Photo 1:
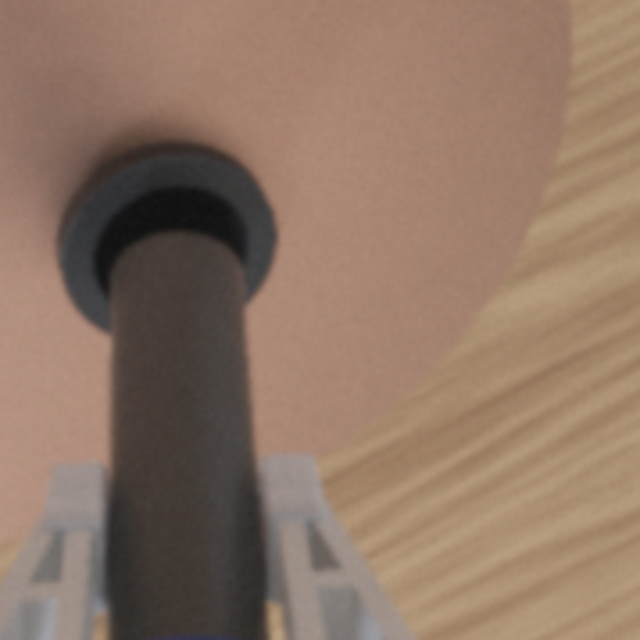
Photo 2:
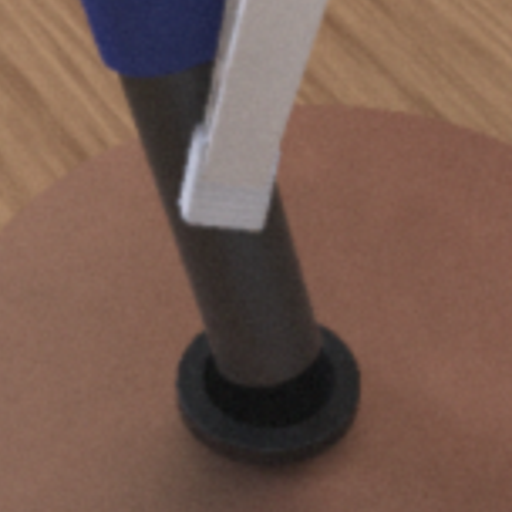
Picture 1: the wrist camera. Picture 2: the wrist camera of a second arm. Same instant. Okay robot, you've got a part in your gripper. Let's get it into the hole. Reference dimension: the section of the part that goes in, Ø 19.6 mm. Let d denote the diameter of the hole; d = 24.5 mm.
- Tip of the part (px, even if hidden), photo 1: (177, 269)
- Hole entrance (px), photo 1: (172, 255)
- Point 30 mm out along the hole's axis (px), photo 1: (222, 371)
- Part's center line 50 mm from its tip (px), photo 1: (186, 563)
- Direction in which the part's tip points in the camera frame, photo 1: [-0.06, -0.71, 0.70]
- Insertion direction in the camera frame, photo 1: [-0.27, -0.52, 0.81]
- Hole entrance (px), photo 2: (269, 376)
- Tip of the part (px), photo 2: (271, 358)
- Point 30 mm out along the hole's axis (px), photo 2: (272, 262)
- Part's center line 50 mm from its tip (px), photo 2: (198, 125)
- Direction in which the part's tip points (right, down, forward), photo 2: [0.17, 0.74, 0.65]
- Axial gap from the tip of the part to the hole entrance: 4.7 mm
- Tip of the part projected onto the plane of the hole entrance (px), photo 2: (271, 375)
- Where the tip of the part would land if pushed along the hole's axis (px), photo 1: (169, 253)
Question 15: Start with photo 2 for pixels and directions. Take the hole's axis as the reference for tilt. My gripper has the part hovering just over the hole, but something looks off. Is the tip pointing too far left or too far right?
Too far right.
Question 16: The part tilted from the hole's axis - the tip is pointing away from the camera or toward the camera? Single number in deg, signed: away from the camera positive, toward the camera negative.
-10
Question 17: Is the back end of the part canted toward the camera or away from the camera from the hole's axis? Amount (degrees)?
Away, 10 deg
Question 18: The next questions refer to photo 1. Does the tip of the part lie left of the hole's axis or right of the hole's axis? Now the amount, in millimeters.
Left, 0.2 mm
